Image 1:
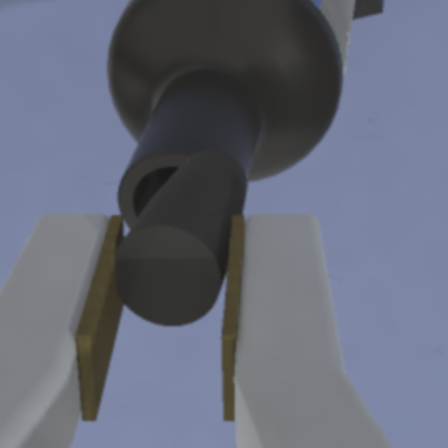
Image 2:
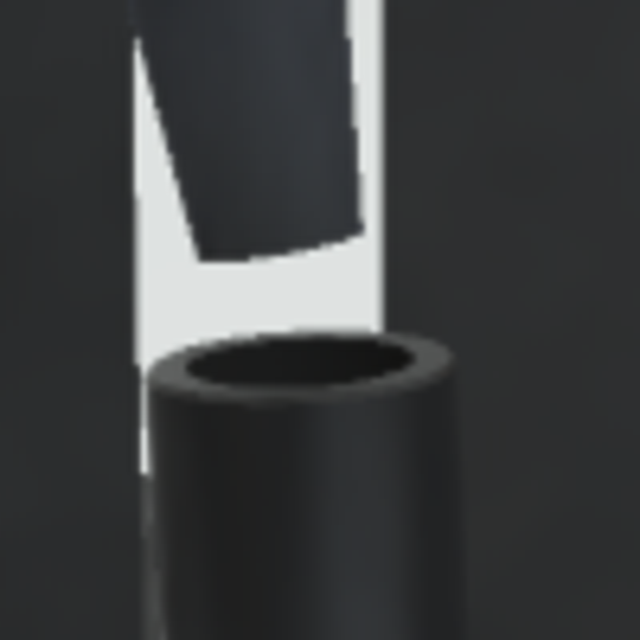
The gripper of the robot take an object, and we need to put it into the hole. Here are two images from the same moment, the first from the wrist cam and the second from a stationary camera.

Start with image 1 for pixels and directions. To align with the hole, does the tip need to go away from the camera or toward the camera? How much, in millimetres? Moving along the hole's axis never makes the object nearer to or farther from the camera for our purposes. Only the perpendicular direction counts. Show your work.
Image 1: tip at (213, 182), hole at (176, 205)
Image 2: tip at (280, 244), hole at (300, 362)
Let g be the gap along the axis, d the offset away from image 1's camera, and s the offset to the right in image 1
s ≈ 4.0 mm
In image 1 it looks -4.7 mm out along the axis: 0.57 g + 0.82 d - 0.02 s = -4.7
In image 2 it looks 6.9 mm out along the axis: 0.98 g - 0.18 d + 0.1 s = 6.9
Solving: g = 5.0 mm, d = -9.1 mm
Answer: 9.1 mm away
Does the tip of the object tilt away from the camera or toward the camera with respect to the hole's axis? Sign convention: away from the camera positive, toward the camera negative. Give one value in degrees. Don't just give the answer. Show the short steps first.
Tip at (213, 182)
20 mm back along its center line: (180, 248)
If it were straight, that would be at (186, 266)
The difference has a component of 14.1 px toward the camera
At about 6.46 px/mm, that's 14.1 / 6.46 = 2.2 mm
Its rear end leans asin(2.2 / 20) = 6° that way, so its tip points away from the camera
Answer: 6
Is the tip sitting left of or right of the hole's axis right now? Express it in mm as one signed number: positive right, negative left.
4.0
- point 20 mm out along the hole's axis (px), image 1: (146, 287)
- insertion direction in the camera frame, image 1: [0.11, -0.40, 0.91]
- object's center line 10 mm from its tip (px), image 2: (251, 73)
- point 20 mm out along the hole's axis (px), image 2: (280, 9)
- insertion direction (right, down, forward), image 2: [0.04, 0.91, 0.42]
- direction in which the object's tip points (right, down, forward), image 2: [0.16, 0.92, 0.36]
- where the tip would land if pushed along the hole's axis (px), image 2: (285, 327)
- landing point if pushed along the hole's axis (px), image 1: (218, 165)
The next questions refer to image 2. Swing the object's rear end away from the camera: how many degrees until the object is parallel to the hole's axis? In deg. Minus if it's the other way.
-4
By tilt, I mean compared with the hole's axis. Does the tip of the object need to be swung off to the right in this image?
No.
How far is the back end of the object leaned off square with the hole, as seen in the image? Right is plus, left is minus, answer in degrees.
-7°
